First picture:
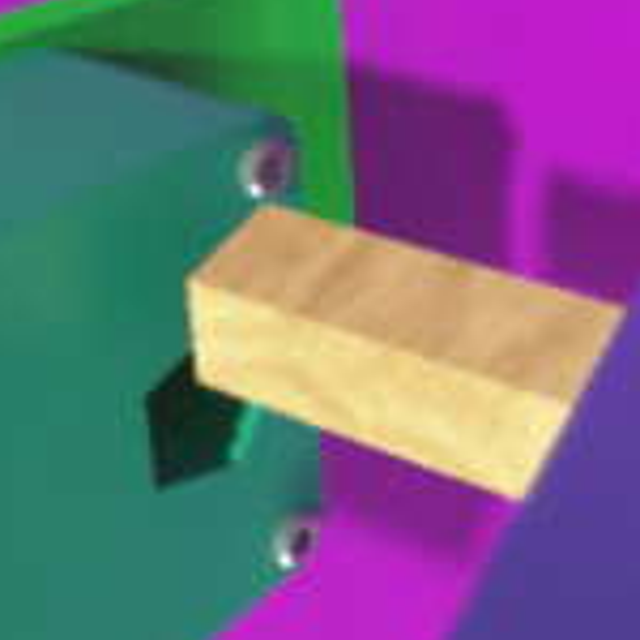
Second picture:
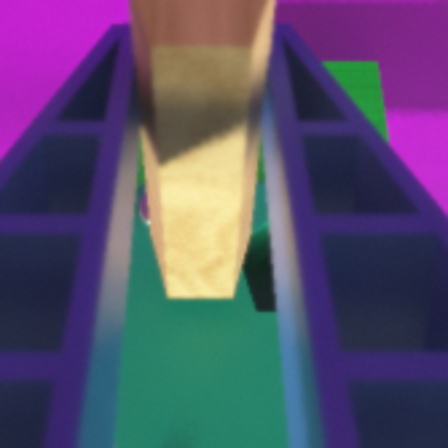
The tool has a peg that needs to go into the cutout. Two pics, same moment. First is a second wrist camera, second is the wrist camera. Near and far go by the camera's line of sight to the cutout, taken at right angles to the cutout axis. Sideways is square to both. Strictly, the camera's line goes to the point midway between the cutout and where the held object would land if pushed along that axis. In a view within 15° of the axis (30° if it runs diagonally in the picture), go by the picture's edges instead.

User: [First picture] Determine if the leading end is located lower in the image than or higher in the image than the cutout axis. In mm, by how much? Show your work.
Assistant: Leading end at (251, 295), cutout at (211, 405)
Gap along the axis ≈ 7.6 mm
Pushed straight in, it lands at (197, 274)
Its miss has a component of 116.2 px up in the image
Scale that way ≈ 10.51 px/mm
Offset = 116.2 / 10.51 = 11.1 mm
=> Higher, 11.1 mm

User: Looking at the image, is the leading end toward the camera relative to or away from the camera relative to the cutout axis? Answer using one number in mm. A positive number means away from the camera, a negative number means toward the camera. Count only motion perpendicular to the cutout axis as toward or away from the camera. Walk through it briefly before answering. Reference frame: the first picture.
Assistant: The first picture: leading end at (251, 295), cutout at (211, 405)
The second picture: leading end at (200, 251), cutout at (285, 264)
Let g be the gap along the axis, d the offset away from the first picture's camera, and s the offset downward in the first picture
s ≈ -11.1 mm
In the first picture it looks -1.6 mm out along the axis: 0.75 g + 0.66 d + 0.03 s = -1.6
In the second picture it looks -2.3 mm out along the axis: 0.28 g + 0.86 d - 0.42 s = -2.3
Solving: g = 7.6 mm, d = -10.6 mm
=> -10.6

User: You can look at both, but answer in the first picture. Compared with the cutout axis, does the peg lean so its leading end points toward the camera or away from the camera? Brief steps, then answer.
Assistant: Leading end at (251, 295)
30 mm back along its center line: (503, 378)
If it were straight, that would be at (492, 387)
The difference has a component of 7.7 px away from the camera
At about 5.98 px/mm, that's 7.7 / 5.98 = 1.3 mm
Its tail end leans asin(1.3 / 30) = 2° that way, so its leading end points toward the camera
=> Toward
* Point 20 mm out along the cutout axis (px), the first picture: (353, 468)
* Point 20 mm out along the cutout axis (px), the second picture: (293, 227)
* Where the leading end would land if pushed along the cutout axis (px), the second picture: (200, 264)
